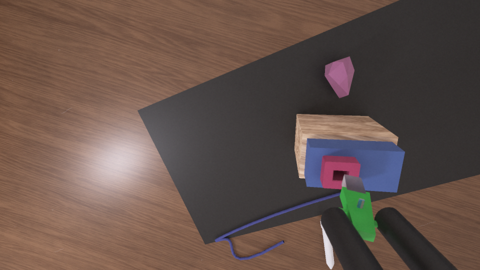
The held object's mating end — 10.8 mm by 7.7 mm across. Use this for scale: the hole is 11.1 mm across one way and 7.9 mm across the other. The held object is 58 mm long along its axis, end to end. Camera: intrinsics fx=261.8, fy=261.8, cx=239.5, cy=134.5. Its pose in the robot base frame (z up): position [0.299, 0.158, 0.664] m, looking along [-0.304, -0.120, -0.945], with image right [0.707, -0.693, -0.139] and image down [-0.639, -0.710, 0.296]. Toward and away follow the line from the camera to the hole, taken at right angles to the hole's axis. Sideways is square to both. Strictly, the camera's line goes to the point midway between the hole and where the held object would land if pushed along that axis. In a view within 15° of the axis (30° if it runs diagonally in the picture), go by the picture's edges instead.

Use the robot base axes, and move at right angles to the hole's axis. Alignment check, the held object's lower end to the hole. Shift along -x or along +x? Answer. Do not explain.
-x

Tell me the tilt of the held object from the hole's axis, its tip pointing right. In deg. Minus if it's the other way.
8

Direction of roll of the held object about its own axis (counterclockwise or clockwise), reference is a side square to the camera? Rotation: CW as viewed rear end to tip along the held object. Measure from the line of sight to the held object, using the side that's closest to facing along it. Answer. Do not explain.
Clockwise

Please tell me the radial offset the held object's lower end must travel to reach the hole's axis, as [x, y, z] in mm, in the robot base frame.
[-4.9, -0.7, 0.0]

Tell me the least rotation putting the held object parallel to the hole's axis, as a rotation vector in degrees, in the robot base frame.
[5, 6, 0]

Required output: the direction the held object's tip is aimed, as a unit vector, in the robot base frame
[0.11, -0.09, -0.99]

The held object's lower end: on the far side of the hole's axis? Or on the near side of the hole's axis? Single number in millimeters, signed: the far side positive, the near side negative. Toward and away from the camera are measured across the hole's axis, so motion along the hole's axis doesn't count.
-2

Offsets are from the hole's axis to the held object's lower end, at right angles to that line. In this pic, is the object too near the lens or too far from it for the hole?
Too near

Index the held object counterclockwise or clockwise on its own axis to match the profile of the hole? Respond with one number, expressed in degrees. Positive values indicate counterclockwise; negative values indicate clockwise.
6

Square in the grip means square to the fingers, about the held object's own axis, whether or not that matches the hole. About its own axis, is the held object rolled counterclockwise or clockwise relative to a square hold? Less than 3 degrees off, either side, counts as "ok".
Clockwise
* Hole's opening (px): (341, 176)
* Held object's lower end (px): (351, 180)
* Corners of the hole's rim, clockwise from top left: (333, 170), (349, 171), (348, 181), (332, 180)
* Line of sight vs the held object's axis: 27 degrees
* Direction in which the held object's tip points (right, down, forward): [0.28, -0.30, 0.91]
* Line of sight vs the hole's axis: 28 degrees
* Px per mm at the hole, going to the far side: 1.2
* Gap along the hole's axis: 15 mm
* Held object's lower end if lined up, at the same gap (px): (345, 185)
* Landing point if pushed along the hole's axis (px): (345, 171)
